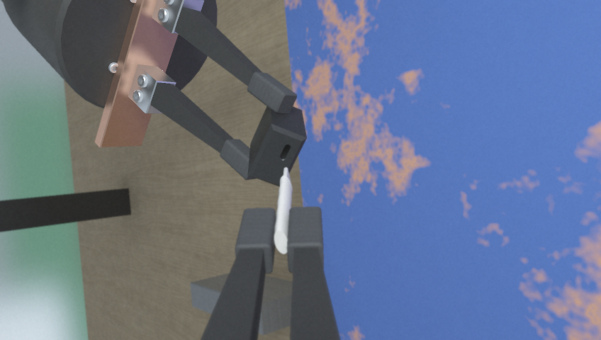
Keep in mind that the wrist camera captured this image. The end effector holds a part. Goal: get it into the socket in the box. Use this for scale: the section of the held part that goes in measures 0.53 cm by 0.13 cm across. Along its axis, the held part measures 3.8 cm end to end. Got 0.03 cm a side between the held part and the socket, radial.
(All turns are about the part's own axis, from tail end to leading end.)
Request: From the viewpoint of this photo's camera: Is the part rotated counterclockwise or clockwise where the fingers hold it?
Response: counterclockwise

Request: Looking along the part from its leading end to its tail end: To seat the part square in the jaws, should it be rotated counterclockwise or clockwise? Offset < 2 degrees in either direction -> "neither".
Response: counterclockwise

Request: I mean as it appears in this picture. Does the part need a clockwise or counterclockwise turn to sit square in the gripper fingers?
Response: clockwise
